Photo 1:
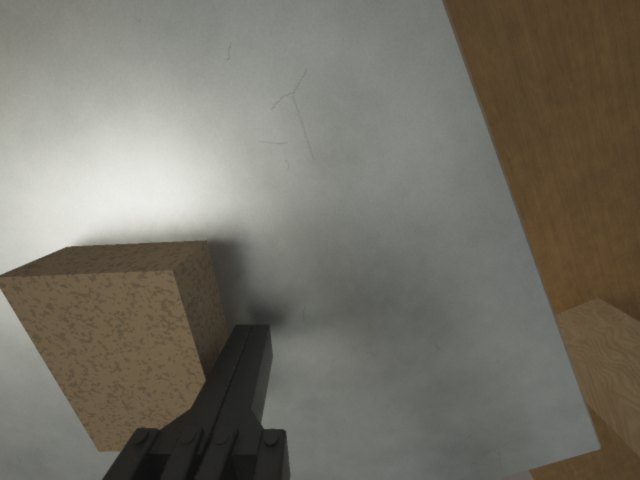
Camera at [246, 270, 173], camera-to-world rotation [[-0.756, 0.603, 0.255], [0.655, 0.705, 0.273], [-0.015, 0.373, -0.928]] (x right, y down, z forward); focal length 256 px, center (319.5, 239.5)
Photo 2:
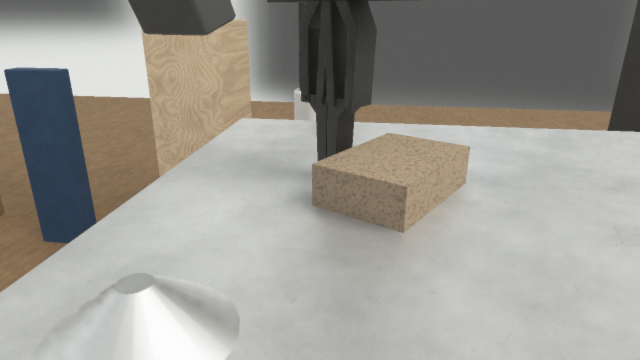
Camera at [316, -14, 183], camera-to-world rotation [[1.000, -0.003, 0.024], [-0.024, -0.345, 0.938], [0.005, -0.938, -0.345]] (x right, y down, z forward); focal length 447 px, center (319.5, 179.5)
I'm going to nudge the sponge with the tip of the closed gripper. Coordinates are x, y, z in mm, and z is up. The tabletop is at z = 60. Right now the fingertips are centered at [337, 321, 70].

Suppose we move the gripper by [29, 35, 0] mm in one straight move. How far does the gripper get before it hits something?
All the way

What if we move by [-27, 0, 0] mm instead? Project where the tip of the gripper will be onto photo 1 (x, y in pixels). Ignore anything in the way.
[293, 313]
